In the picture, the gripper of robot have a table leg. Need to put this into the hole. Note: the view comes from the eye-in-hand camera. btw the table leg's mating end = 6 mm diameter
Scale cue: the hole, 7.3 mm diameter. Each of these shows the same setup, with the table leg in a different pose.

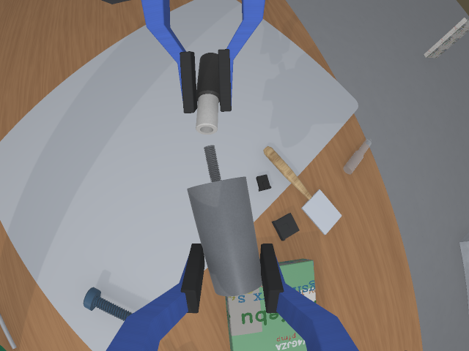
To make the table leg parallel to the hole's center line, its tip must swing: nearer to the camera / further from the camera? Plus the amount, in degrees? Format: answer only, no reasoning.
Further, 14 degrees

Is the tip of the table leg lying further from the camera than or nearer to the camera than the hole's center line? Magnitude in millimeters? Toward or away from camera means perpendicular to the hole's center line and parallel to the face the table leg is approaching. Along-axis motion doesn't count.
Nearer, 3 mm

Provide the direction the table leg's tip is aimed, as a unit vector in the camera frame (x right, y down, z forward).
[-0.21, -0.98, 0.07]

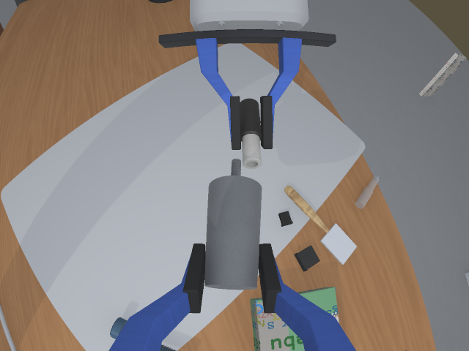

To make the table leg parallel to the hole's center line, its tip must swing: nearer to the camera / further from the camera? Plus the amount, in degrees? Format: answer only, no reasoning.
0 degrees

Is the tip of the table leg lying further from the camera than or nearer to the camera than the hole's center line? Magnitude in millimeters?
Nearer, 6 mm

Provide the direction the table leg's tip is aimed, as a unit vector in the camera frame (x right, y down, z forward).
[0.04, -0.86, 0.50]

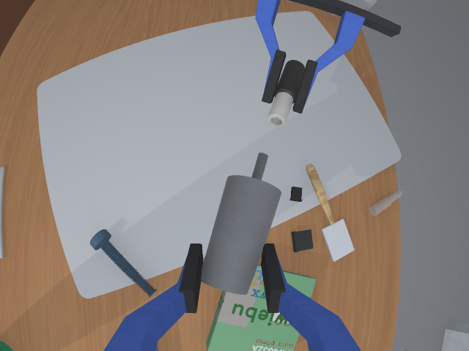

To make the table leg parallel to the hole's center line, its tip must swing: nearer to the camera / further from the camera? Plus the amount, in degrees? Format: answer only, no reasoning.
Further, 6 degrees

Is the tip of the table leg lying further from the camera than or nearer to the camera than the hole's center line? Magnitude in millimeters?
Nearer, 1 mm

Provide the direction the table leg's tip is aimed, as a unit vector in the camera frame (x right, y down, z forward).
[0.29, -0.91, 0.28]

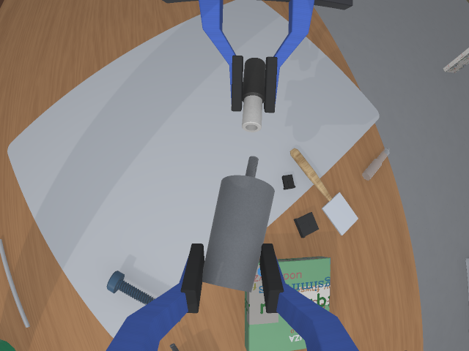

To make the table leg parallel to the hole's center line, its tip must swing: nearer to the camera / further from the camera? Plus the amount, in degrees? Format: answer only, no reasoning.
Nearer, 6 degrees

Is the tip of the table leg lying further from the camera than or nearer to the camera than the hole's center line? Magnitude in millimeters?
Further, 5 mm

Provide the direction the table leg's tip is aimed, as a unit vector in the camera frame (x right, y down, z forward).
[0.21, -0.89, 0.41]
